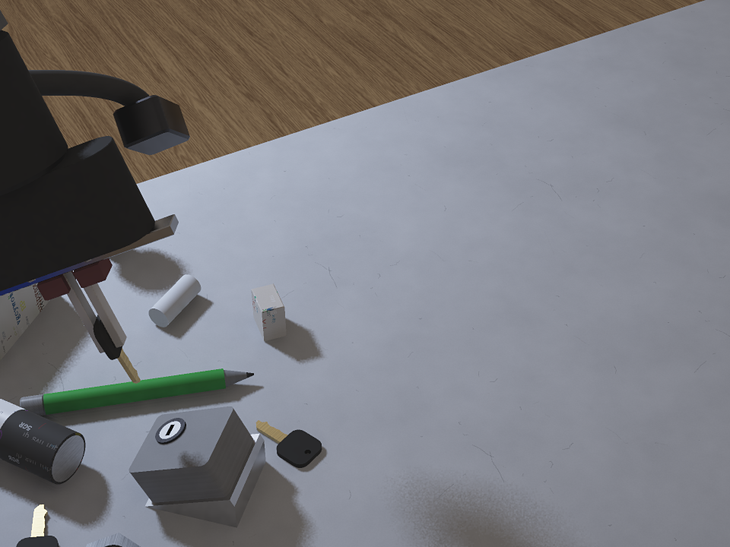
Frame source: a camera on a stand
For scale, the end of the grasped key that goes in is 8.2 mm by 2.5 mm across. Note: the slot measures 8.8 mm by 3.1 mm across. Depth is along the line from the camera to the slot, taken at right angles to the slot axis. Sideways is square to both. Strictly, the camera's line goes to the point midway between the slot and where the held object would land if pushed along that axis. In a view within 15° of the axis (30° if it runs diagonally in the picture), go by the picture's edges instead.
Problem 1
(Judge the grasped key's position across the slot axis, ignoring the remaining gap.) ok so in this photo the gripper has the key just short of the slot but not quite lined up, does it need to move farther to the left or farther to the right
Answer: farther to the left
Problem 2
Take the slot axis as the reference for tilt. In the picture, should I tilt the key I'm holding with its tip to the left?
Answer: No
